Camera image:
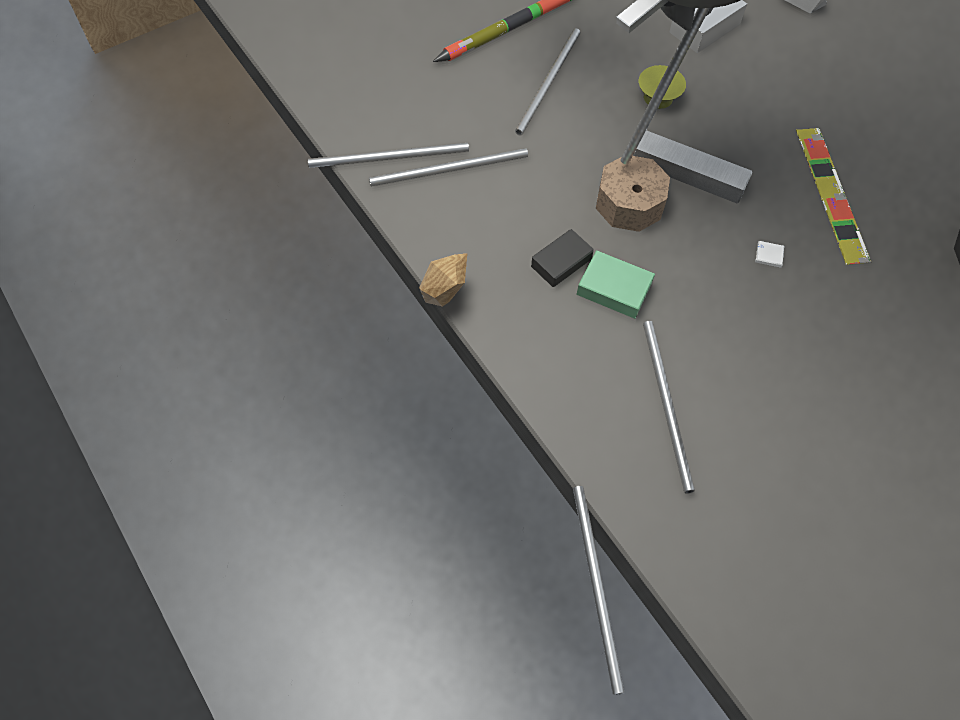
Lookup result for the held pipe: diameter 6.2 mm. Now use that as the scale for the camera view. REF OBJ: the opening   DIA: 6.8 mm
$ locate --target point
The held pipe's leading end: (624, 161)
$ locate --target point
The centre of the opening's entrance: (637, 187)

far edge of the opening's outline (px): (638, 184)
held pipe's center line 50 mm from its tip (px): (657, 97)
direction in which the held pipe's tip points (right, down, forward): [-0.30, 0.64, 0.71]
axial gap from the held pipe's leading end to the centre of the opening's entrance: 0.81 cm
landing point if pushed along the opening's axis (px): (622, 169)

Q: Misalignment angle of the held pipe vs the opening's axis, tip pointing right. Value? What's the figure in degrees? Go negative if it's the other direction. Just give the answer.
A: -12

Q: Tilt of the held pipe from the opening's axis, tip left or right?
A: left

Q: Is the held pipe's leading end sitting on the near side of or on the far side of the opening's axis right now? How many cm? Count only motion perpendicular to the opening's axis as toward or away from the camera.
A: far side, 1.25 cm

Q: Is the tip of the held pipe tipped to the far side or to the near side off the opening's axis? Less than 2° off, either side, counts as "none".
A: near side

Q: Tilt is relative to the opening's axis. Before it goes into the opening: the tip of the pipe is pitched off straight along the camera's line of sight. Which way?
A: Toward the lens

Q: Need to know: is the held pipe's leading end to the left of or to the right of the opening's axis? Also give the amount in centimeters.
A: left, 1.25 cm

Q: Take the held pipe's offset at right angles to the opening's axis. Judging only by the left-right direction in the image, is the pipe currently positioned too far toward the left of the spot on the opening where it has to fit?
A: Yes
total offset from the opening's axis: 1.77 cm
